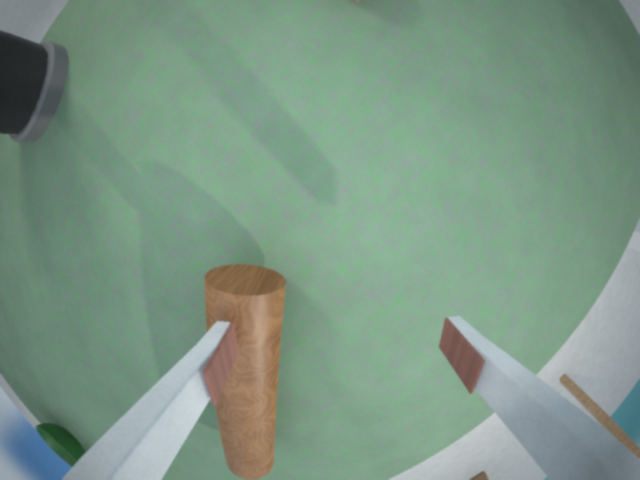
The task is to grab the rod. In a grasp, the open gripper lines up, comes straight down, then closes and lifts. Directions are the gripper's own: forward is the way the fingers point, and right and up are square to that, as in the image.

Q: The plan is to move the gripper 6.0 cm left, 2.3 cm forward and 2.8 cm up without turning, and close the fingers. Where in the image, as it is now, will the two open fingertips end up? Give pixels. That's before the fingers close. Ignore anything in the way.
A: (142, 260) and (309, 262)

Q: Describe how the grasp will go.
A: A finger catches its edge, and pushes it aside.
